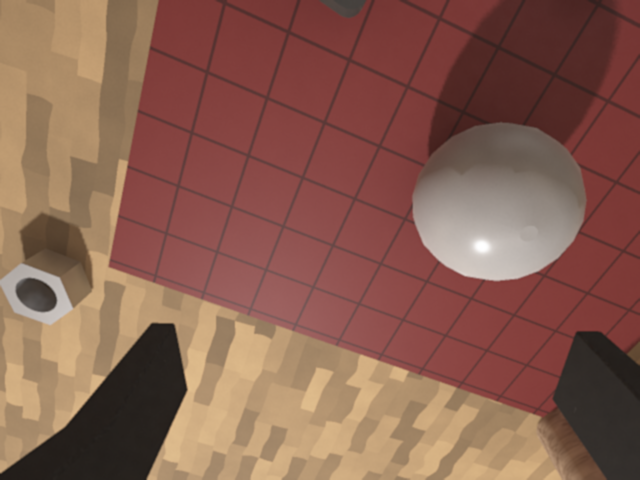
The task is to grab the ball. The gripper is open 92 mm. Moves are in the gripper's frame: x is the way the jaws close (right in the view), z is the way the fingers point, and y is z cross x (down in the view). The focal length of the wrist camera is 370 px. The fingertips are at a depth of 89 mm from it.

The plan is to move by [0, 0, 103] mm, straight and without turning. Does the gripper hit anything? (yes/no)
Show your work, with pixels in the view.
Path of the gripper's tip: [369, 363] to [350, 214]
Height above the table: 137 mm to 33 mm
After 67 mm, a finger hits the ball at [486, 229].
Answer: yes

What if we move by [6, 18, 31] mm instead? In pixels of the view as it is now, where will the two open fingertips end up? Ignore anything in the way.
[242, 335] and [515, 341]

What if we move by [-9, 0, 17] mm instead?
[174, 315] and [496, 321]

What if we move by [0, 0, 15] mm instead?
[201, 321] and [532, 327]

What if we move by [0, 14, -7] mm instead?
[179, 422] and [564, 432]

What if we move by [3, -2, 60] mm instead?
[246, 247] and [484, 250]

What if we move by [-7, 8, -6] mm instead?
[147, 403] and [538, 413]
